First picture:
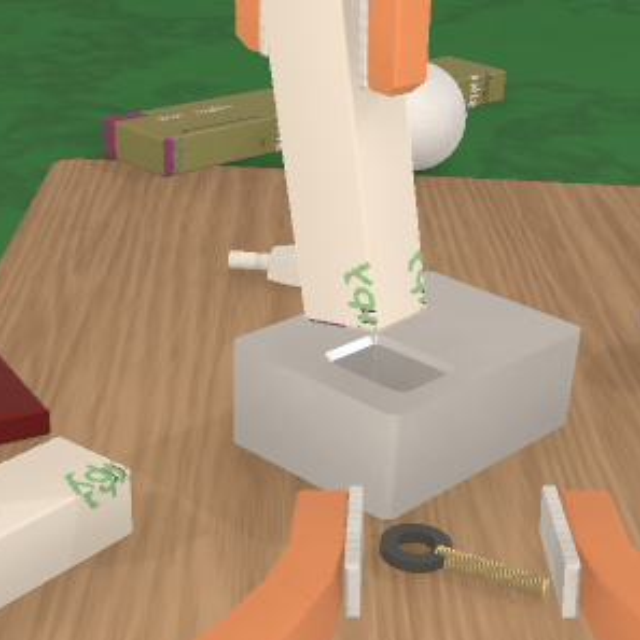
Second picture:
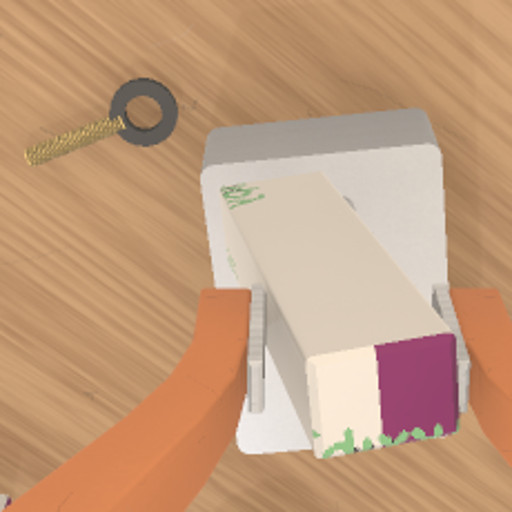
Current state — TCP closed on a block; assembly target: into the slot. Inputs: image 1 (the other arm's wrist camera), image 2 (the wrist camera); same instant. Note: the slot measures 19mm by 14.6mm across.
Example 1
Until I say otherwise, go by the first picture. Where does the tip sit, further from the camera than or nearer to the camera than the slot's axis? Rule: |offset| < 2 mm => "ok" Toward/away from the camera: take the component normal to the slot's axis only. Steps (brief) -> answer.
The first picture: tip at (365, 317), slot at (388, 362)
The second picture: tip at (274, 215), slot at (297, 244)
Let g be the gap along the axis, d the offset away from the first picture's camera, and s the offset to the right in the first picture
s ≈ -4.9 mm
In the first picture it looks 7.6 mm out along the axis: 0.91 g + 0.42 d = 7.6
In the second picture it looks -3.8 mm across the axis (right is positive): 0.69 d - 0.73 s = -3.8
Solving: g = 13.3 mm, d = -10.7 mm
Answer: Nearer

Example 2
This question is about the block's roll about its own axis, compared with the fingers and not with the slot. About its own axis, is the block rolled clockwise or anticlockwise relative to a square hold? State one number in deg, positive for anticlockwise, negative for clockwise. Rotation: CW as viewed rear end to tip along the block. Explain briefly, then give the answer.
Across its tip, its midline runs from (333, 312) to (399, 323)
Square in the fingers, that would run from (336, 310) to (396, 324)
So it's rolled about 6° anticlockwise
Answer: 6

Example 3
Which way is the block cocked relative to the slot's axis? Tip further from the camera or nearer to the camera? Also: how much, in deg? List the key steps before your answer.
If it were straight, the block would be seen about 67° from end-on
It's seen about 73° from end-on
Its rear end leans 73 - 67 = 6° further from the camera, so its tip points nearer to the camera
Answer: Nearer, 6 degrees

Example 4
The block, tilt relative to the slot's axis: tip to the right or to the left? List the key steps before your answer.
Tip at (365, 317)
50 mm back along its center line: (331, 22)
If it were straight, that would be at (384, 25)
The difference has a component of 54.5 px to the left
At about 6.21 px/mm, that's 54.5 / 6.21 = 8.8 mm
Its rear end leans asin(8.8 / 50) = 10° that way, so its tip points to the right
Answer: Right
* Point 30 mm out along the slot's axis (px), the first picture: (400, 210)
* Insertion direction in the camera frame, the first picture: [-0.07, 0.85, 0.53]
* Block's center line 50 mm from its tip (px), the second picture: (344, 329)
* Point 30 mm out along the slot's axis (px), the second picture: (300, 316)
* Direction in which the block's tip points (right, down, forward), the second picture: [-0.19, -0.38, 0.91]
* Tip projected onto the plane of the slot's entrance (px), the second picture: (274, 188)
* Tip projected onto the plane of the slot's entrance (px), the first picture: (361, 384)

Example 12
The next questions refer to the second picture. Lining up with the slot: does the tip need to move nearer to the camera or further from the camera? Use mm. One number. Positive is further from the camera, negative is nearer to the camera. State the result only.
11.0

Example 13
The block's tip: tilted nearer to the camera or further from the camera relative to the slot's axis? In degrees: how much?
Further, 3 degrees

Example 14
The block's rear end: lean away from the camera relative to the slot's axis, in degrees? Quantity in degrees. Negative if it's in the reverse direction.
-3
